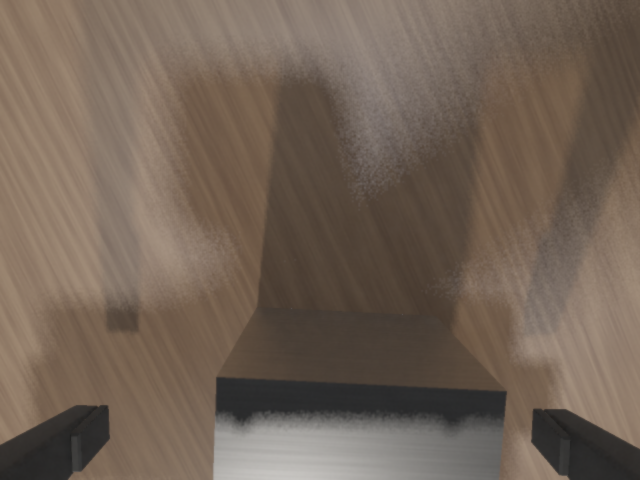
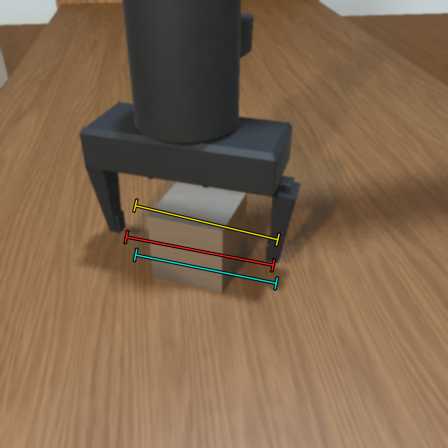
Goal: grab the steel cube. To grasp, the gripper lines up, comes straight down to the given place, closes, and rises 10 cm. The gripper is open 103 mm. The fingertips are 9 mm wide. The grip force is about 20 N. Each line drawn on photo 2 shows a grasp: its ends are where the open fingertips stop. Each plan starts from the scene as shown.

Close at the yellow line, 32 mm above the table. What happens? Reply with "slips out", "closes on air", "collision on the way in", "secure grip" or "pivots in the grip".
secure grip

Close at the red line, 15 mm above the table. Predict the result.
It's held firmly, and lifts cleanly.
